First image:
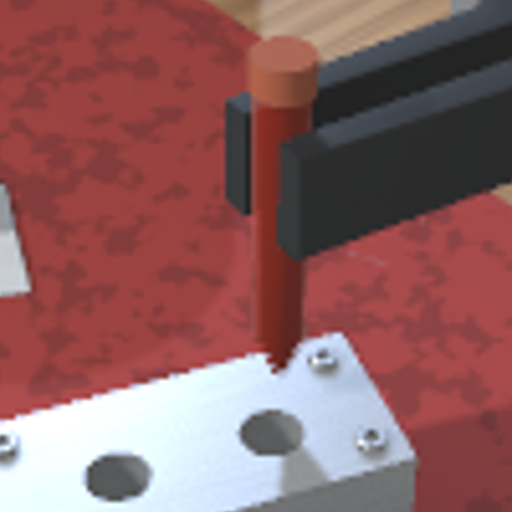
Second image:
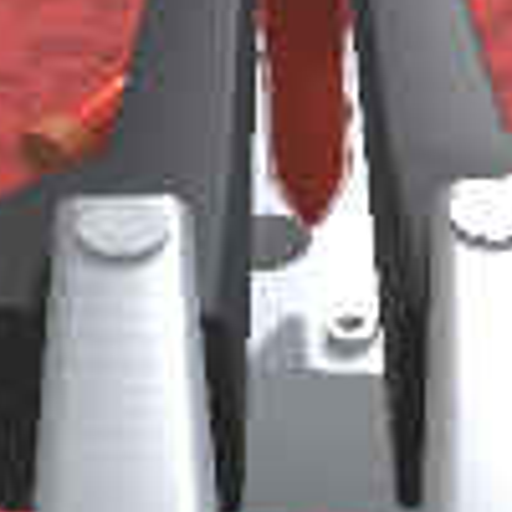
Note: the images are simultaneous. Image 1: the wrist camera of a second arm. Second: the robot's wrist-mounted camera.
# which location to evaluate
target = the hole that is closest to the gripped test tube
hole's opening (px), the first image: [271, 433]
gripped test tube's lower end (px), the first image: [279, 372]
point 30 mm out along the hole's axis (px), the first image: [273, 294]
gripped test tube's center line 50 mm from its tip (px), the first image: [283, 110]
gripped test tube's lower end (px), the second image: [311, 226]
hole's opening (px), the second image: [261, 242]
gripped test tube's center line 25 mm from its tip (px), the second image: [304, 34]
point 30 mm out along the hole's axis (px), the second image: [230, 16]
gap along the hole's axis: 6 mm
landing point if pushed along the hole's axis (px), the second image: [316, 268]
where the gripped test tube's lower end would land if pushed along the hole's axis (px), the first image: [279, 399]
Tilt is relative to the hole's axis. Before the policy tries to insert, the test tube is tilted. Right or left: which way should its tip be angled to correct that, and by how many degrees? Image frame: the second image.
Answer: Right, 3 degrees
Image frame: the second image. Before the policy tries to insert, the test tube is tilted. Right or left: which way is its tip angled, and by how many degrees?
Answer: Left, 3 degrees
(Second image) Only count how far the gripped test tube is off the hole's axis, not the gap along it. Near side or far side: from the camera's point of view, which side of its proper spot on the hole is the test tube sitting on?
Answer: Near side
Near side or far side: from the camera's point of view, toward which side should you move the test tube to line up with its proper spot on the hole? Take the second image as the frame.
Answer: Far side
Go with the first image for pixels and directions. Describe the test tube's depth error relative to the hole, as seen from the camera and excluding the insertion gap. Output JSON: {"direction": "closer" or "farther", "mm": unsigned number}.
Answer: {"direction": "farther", "mm": 8}
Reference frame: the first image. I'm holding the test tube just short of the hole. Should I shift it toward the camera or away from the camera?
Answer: I should shift it toward the camera.
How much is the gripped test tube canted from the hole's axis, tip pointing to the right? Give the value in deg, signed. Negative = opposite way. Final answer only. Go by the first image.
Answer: 0
